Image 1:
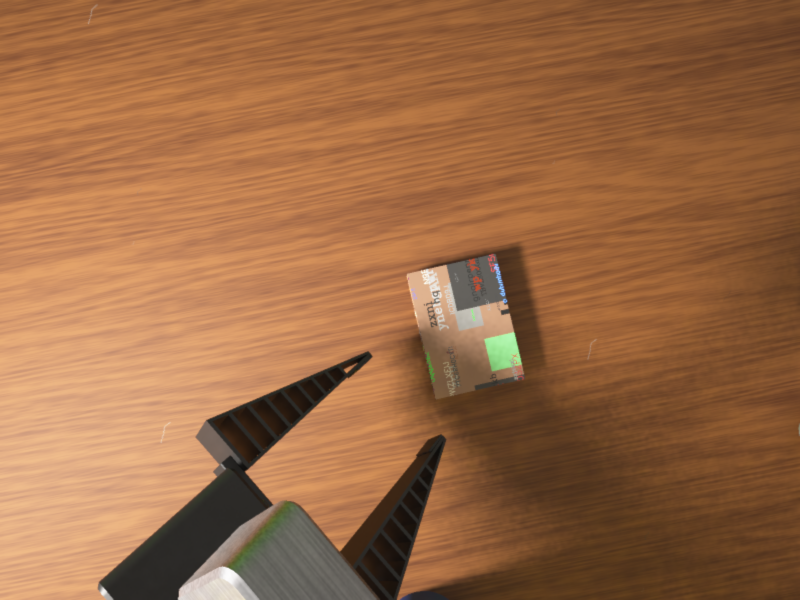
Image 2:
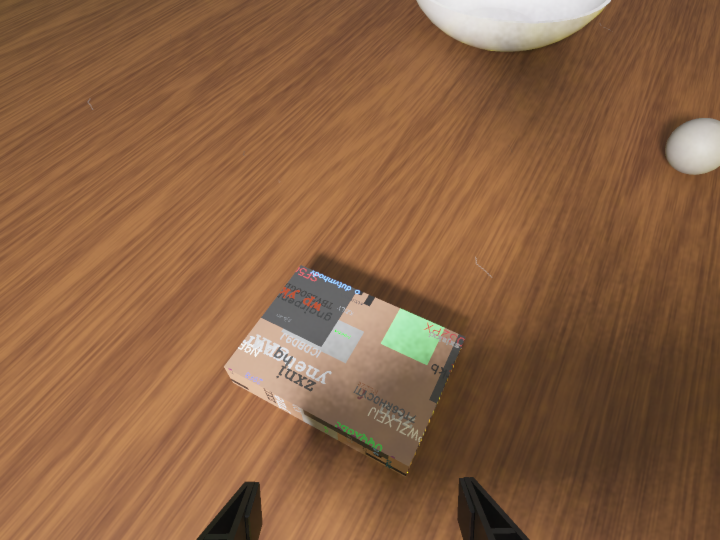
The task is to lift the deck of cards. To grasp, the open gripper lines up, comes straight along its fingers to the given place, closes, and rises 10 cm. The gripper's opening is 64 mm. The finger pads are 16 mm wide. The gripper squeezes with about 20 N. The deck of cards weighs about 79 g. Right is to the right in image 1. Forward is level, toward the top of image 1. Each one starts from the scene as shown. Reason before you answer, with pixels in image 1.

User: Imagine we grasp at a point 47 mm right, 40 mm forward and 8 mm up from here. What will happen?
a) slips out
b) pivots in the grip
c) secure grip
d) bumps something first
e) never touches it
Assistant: Open fingertips: (441, 297) and (510, 374)
Their height above the table: 47 mm
Way in: clear.
Between the pads: nothing. They close 30 mm to the side of it.
Answer: e

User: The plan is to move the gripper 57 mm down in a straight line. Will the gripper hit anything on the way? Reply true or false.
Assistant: Path of the gripper's tip: (401, 398) to (400, 385)
Height above the table: 39 mm to -18 mm
After 33 mm, a finger hits the table at (364, 358).
Answer: true
